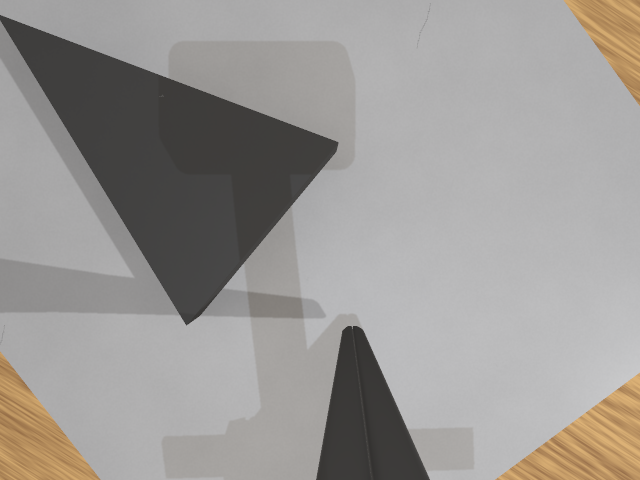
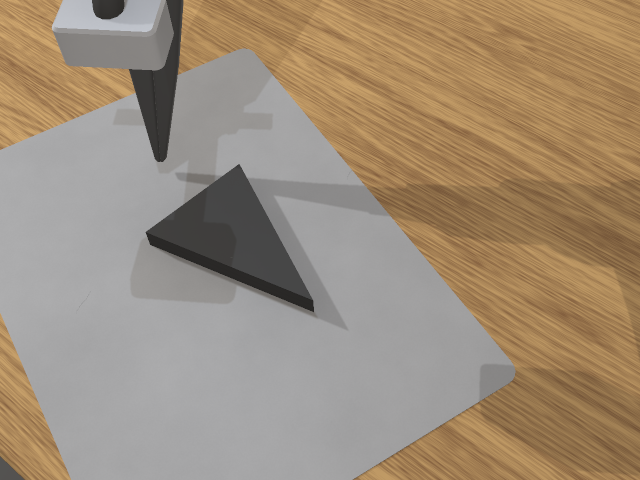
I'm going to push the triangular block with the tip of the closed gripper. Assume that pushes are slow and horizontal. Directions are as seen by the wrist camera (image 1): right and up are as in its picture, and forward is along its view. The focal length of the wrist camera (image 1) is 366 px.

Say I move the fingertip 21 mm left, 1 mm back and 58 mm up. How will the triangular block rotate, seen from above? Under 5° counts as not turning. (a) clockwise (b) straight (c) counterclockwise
c
